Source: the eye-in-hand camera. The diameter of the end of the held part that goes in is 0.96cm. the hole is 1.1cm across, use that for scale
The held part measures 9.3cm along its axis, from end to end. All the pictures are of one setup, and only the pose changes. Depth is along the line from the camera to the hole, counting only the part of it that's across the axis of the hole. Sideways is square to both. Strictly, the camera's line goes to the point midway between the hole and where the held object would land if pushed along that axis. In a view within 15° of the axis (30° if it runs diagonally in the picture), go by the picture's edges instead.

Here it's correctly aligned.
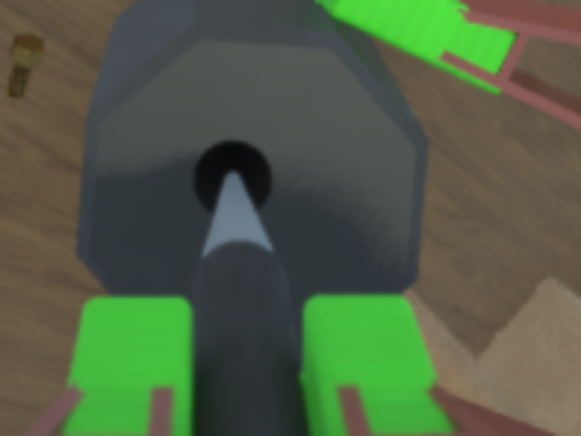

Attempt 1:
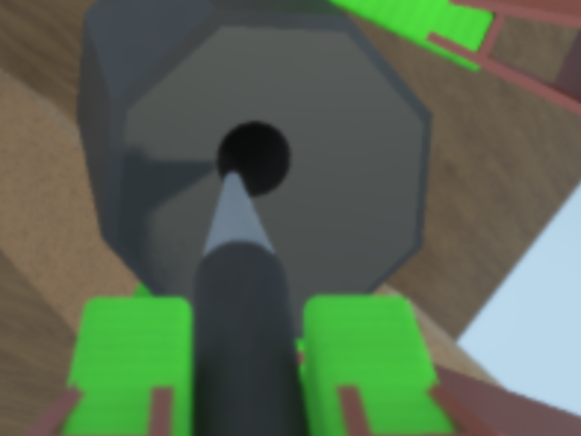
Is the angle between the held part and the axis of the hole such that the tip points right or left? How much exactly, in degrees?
Right, 7°

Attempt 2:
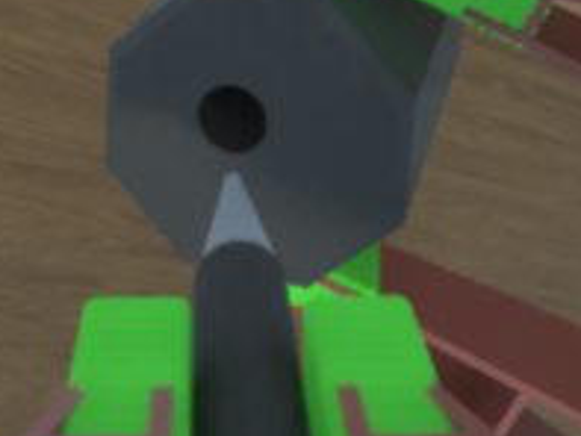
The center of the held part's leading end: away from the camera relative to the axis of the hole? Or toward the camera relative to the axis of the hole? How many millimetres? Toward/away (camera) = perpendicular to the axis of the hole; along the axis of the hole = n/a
Toward, 3 mm
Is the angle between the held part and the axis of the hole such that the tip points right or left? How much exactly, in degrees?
Left, 10°
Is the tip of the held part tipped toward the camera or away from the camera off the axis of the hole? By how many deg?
Away, 18°

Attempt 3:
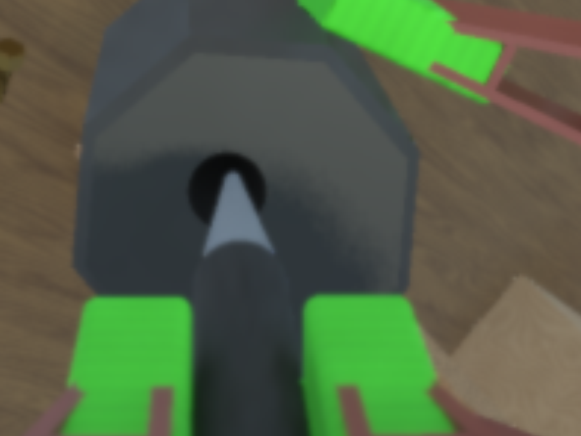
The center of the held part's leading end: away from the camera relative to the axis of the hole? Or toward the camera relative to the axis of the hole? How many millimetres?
Toward, 2 mm
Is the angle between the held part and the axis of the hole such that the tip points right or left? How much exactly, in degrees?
Right, 1°
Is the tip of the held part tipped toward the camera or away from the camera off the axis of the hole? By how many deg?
0°

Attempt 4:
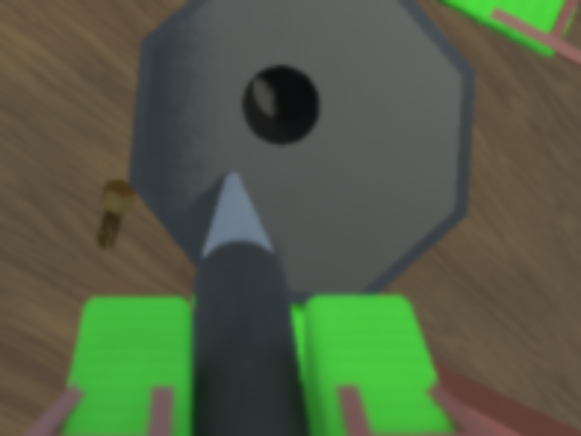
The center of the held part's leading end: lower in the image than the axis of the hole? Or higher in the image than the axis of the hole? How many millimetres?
Lower, 10 mm
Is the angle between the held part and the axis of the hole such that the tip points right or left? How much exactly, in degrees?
Left, 5°
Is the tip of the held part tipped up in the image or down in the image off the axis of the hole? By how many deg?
Up, 10°

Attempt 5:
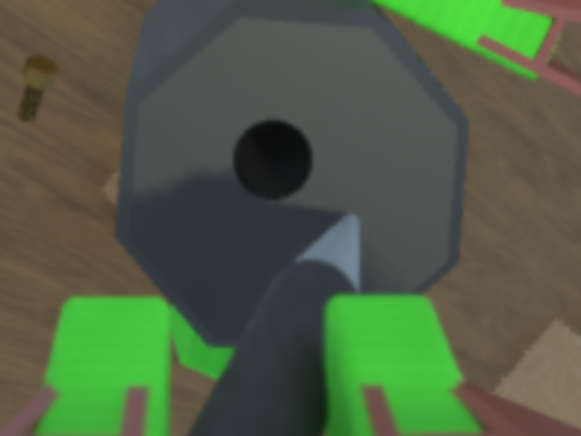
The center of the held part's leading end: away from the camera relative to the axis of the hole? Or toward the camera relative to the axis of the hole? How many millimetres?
Away, 11 mm
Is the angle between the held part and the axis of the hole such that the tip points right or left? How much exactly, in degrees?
Right, 11°
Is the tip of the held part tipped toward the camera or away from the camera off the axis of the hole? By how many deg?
Away, 6°

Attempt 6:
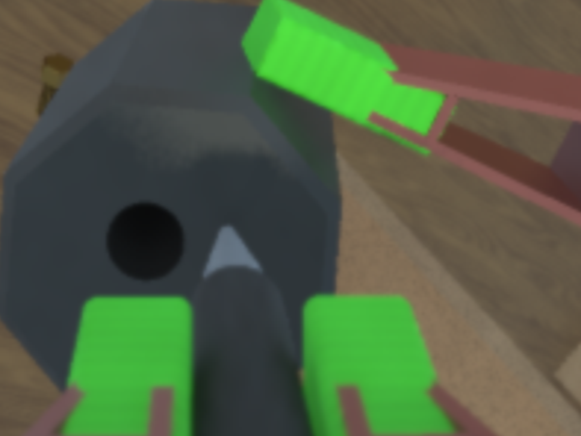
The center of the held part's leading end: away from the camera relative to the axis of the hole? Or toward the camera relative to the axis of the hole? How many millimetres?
Toward, 4 mm
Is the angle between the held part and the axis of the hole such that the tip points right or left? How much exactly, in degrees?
Left, 3°
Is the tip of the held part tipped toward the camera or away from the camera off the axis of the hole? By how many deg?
Away, 7°
